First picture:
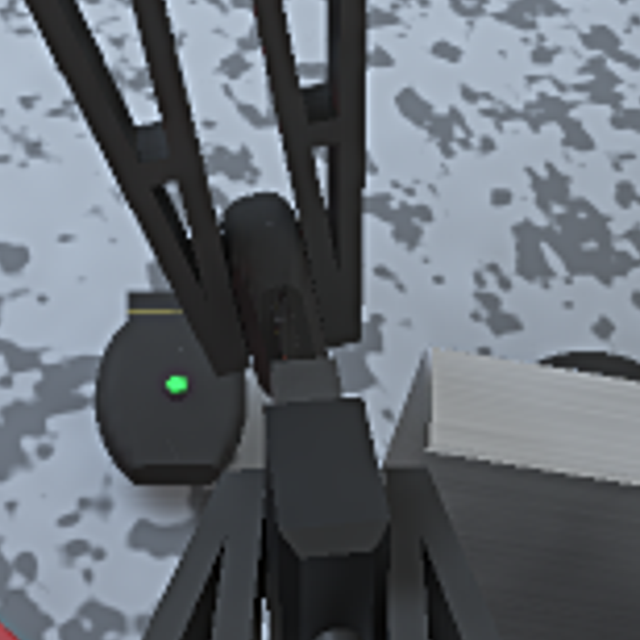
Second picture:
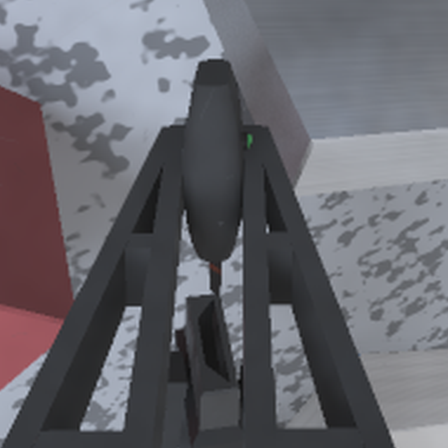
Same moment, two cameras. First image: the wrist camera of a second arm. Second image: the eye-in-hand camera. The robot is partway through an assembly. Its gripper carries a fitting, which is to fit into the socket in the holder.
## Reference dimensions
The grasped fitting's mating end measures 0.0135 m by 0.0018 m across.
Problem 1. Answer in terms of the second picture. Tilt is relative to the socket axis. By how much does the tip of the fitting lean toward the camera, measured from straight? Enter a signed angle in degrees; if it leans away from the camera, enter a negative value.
11°

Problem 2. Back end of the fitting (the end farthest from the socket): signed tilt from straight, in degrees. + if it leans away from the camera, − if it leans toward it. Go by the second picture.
11°

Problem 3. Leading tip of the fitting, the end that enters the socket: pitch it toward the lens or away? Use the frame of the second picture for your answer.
Away

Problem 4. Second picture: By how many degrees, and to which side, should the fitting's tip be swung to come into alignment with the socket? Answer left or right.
3 degrees, left

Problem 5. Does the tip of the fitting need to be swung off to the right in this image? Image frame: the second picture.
No.

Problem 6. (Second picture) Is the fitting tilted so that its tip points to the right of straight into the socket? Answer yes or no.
yes

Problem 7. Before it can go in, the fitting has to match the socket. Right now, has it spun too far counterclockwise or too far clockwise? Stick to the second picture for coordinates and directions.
clockwise

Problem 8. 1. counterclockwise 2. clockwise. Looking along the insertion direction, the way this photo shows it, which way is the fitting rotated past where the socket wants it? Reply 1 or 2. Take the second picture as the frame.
2

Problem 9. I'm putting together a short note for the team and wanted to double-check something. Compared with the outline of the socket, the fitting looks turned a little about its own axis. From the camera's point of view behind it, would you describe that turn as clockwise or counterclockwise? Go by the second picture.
Clockwise
